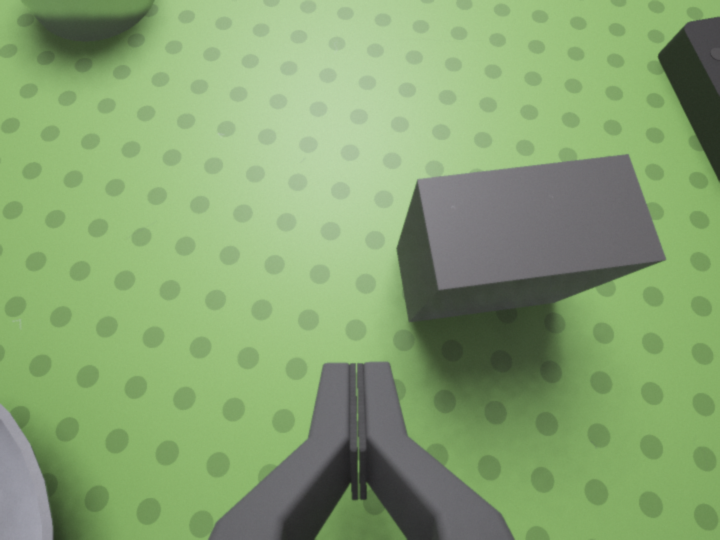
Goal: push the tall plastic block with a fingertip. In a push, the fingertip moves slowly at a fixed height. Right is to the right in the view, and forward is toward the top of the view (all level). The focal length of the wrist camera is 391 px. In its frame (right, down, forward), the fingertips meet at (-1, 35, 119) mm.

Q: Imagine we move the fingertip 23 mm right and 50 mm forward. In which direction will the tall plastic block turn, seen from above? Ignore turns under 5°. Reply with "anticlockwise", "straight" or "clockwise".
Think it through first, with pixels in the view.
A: The push goes from (356, 385) to (424, 231).
In the view, it goes mostly up.
The center of mass is at (499, 252). Projected to the push's height, it's at (509, 244).
The push's line passes left of the center of mass.
Pushing up, left of the center of mass, turns it clockwise.
Answer: clockwise
